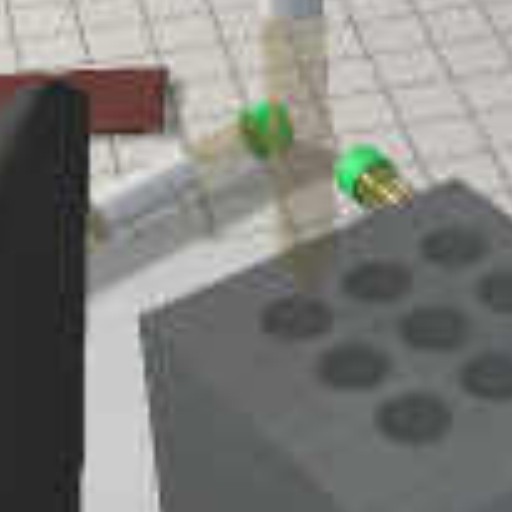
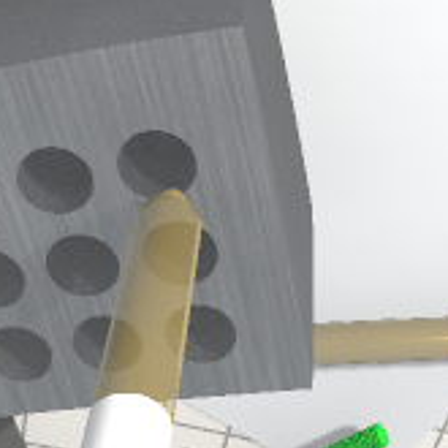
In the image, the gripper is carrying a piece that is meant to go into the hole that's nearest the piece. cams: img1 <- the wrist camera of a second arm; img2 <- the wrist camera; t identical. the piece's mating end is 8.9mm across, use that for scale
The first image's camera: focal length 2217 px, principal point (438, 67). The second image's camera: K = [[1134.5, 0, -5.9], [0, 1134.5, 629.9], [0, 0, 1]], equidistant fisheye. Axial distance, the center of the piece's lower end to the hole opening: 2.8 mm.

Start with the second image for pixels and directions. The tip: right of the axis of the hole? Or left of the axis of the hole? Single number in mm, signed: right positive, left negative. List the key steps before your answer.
Tip at (173, 195), hole at (157, 165)
Gap along the axis ≈ 2.8 mm
Pushed straight in, it lands at (175, 185)
Its miss has a component of 22.0 px right
Scale that way ≈ 7.19 px/mm
Offset = 22.0 / 7.19 = 3.1 mm
=> +3.1
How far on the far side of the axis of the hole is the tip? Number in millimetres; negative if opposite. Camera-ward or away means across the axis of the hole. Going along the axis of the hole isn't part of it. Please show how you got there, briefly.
The second image: tip at (173, 195), hole at (157, 165)
The first image: tip at (310, 289), hole at (298, 318)
Let g be the gap along the axis, d the offset away from the second image's camera, and s the offset to the right in the second image
s ≈ 3.1 mm
In the second image it looks 3.6 mm out along the axis: 0.48 g + 0.88 d - 0.02 s = 3.6
In the first image it looks 4.3 mm out along the axis: 0.8 g + 0.09 d + 0.6 s = 4.3
Solving: g = 2.8 mm, d = 2.7 mm
=> +2.7
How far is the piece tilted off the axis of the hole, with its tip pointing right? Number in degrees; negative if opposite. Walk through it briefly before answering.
Tip at (173, 195)
50 mm back along its center line: (129, 429)
If it were straight, that would be at (129, 429)
The difference has a component of 0.0 px right
At about 9.51 px/mm, that's 0.0 / 9.51 = 0.0 mm
Its rear end leans asin(0.0 / 50) = 0° that way
=> 0
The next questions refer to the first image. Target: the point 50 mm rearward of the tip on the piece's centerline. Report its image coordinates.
(292, 4)
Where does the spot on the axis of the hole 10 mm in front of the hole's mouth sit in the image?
(294, 264)
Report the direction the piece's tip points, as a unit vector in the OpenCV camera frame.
[0.02, 0.86, 0.51]
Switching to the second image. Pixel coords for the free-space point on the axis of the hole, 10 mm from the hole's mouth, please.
(149, 200)
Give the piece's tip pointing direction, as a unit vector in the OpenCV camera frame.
[0.21, -0.77, 0.60]
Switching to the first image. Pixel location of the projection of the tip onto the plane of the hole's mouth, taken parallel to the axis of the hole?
(311, 303)
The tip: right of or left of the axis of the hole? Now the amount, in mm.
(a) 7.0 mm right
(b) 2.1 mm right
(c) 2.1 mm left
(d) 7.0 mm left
b
